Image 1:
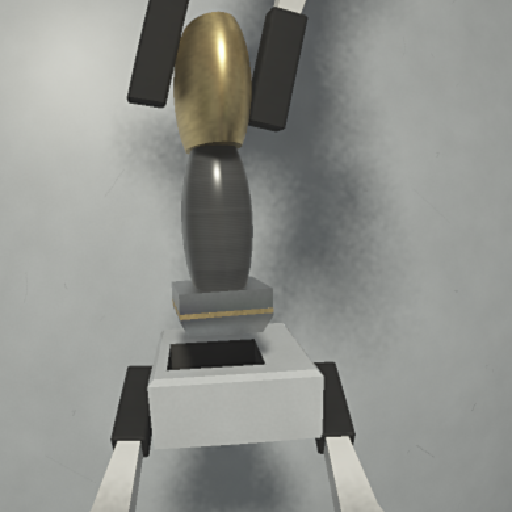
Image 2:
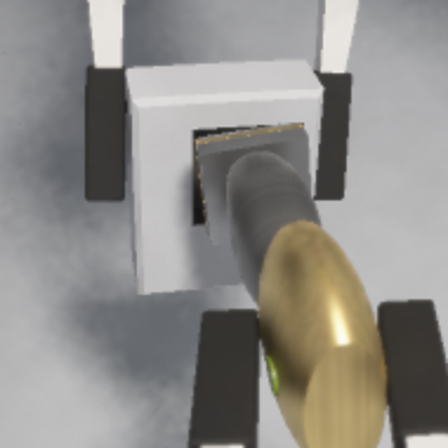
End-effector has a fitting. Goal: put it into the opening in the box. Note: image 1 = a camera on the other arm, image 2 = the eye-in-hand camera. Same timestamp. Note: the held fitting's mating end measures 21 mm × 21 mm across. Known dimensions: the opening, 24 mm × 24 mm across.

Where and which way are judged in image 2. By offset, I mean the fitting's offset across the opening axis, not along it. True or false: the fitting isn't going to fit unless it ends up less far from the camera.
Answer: False

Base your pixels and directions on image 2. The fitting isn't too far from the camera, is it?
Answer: No, it isn't.

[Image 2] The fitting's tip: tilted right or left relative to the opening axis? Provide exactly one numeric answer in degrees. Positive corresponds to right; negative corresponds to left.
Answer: 0

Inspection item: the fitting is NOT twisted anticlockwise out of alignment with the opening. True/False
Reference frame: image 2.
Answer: False

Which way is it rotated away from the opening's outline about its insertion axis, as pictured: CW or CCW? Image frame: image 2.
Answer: CCW

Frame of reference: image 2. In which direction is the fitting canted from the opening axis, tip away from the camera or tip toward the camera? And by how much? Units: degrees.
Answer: 0°
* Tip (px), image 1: (220, 326)
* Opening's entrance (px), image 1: (214, 353)
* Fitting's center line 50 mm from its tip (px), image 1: (211, 118)
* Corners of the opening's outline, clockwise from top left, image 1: (170, 343), (254, 338), (266, 364), (166, 370)
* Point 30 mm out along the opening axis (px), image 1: (208, 237)
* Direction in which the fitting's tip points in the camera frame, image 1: [0.04, 0.96, 0.29]
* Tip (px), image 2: (248, 166)
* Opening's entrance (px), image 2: (246, 175)
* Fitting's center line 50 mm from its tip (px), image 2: (308, 320)
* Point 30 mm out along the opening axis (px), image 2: (277, 254)
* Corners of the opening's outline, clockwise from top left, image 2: (192, 129), (304, 123), (296, 217), (191, 225)
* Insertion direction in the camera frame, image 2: [-0.25, -0.60, 0.76]
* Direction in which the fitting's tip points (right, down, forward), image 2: [-0.25, -0.60, 0.76]
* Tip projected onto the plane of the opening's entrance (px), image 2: (240, 145)
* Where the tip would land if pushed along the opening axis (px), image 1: (222, 361)

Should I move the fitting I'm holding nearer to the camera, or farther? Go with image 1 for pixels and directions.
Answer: I should move it farther.

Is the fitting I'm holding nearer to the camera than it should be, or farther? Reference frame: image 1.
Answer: It's nearer than it should be.

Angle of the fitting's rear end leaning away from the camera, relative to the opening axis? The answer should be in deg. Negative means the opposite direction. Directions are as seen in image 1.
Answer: 0

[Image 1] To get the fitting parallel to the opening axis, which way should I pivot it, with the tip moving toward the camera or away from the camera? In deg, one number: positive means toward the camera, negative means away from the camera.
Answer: 0
